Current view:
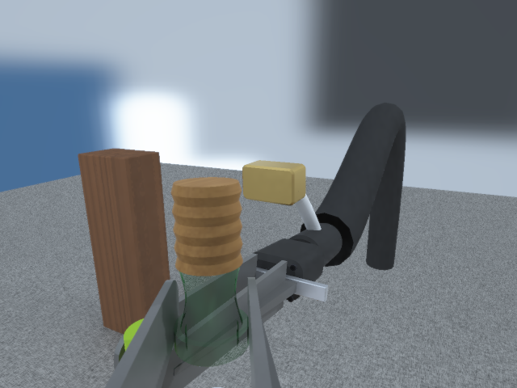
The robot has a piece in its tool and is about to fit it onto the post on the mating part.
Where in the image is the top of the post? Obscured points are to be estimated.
(149, 331)
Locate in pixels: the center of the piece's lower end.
(212, 341)
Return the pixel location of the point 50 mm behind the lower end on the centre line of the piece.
(207, 218)
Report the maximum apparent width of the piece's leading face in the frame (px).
75 px
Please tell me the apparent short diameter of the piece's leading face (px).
46 px
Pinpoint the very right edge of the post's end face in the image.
(173, 327)
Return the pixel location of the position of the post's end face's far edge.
(149, 317)
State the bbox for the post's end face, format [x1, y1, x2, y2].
[123, 316, 173, 348]
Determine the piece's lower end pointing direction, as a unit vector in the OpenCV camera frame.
[0.01, 0.98, 0.19]
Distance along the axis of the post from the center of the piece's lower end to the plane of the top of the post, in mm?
1.7 mm
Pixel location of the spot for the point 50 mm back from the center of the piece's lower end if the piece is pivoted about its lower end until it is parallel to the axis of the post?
(207, 222)
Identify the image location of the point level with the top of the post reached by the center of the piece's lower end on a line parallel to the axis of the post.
(212, 345)
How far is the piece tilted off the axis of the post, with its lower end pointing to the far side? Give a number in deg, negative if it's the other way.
-5
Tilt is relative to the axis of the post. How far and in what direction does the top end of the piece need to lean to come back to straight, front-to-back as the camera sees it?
5° toward the camera
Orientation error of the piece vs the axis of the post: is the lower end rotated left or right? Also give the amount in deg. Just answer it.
Left, 1 deg
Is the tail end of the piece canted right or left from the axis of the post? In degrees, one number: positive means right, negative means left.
1
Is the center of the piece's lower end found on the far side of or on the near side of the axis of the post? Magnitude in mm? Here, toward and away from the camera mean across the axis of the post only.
Near side, 15.5 mm
